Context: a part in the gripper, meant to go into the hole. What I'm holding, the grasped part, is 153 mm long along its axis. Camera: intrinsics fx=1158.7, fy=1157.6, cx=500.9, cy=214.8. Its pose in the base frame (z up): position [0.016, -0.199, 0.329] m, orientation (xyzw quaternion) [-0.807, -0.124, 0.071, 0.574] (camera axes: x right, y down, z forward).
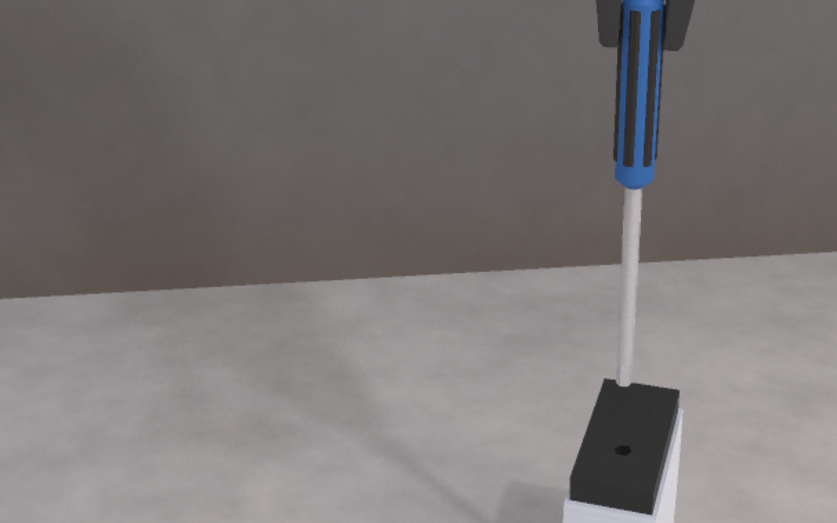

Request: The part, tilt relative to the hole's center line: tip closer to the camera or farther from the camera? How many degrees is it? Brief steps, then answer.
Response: If it were straight, the part would be seen about 53° from end-on
It's seen about 55° from end-on
Its back end leans 55 - 53 = 2° farther from the camera, so its tip points closer to the camera
Answer: closer, 2°

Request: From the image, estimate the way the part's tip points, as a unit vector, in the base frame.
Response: [0.00, 0.13, -0.99]

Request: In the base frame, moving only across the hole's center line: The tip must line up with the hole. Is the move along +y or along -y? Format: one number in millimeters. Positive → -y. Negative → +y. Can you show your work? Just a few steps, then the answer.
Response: Move right ≈ 0.6 mm, along [0.99, 0.17, 0.03]
Move farther from the camera ≈ 3.6 mm, along [-0.17, 0.97, 0.18]
y: 0.6 × 0.17 + 3.6 × 0.97 = 3.6 mm
Answer: -3.6

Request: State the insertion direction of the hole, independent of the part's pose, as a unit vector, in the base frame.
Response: [0.00, 0.18, -0.98]

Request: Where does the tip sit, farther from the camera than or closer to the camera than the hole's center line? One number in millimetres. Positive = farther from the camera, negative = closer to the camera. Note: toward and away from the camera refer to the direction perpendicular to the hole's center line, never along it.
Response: -3.6

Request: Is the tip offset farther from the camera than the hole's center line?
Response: no

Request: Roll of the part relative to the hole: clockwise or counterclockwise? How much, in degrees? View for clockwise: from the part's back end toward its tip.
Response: Can't tell exactly from this view: probably between 5° counterclockwise and 37° counterclockwise. A closer look or another angle would help.

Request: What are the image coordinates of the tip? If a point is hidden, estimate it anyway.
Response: (623, 383)

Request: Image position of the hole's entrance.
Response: (622, 449)

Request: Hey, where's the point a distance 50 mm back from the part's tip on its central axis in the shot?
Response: (629, 269)

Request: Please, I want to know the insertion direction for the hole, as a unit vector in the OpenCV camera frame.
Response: [0.02, 0.87, 0.49]

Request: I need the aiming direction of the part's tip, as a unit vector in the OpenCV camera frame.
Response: [0.01, 0.89, 0.45]

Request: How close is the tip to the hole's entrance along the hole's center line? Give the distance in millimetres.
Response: 35.9 mm

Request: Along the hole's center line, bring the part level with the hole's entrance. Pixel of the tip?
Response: (621, 455)
